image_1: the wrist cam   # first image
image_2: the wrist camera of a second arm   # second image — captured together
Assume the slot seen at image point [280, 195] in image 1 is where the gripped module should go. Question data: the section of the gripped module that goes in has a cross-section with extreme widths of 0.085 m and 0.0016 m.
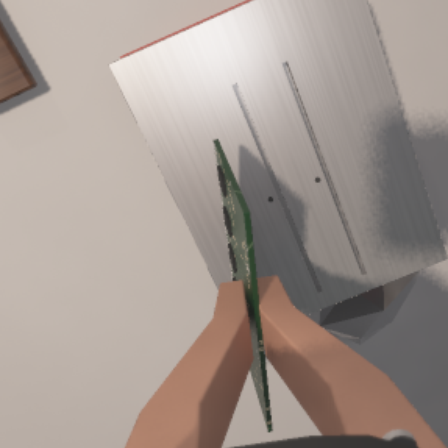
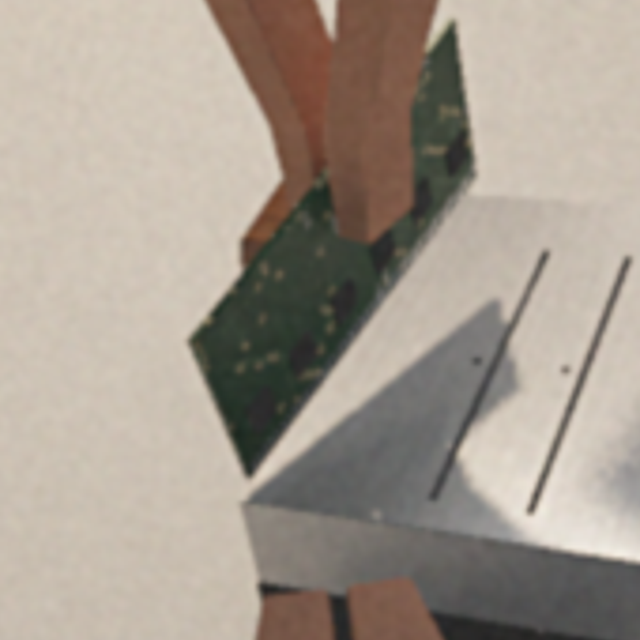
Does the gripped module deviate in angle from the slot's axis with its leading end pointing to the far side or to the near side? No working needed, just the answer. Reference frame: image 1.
Near side

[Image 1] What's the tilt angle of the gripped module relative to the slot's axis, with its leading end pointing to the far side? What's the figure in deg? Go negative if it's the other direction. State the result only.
-15.5

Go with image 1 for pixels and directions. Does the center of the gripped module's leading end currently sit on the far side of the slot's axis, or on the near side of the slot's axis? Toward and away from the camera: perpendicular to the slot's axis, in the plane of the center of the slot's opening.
Far side

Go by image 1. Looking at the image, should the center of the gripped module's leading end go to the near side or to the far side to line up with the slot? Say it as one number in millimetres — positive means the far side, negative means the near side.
-11.4

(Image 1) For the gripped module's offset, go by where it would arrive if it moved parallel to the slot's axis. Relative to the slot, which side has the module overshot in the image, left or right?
Left

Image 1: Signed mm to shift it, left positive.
-21.6 mm

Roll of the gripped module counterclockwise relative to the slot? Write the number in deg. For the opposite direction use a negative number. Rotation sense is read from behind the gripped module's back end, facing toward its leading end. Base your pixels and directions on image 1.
-15.4

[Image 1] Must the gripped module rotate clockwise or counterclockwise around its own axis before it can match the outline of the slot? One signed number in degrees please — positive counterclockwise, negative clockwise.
15.4

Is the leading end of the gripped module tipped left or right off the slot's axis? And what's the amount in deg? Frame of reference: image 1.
6.3° left
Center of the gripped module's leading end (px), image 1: [230, 250]
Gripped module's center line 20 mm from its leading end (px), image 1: [242, 287]
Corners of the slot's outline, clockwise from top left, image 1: [233, 90], [238, 87], [321, 287], [316, 289]
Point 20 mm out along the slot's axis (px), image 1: [287, 212]
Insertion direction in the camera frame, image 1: [-0.06, -0.32, 0.95]
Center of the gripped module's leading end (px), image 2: [368, 319]
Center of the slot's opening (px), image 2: [495, 363]
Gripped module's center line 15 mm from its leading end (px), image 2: [355, 271]
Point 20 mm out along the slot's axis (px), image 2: [487, 281]
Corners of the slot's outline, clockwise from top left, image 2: [541, 254], [549, 254], [439, 495], [429, 494]
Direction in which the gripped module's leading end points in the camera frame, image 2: [0.17, 0.57, 0.81]
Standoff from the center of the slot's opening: 13.5 mm
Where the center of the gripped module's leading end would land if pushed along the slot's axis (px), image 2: [376, 372]
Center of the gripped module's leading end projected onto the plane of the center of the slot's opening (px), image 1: [229, 237]
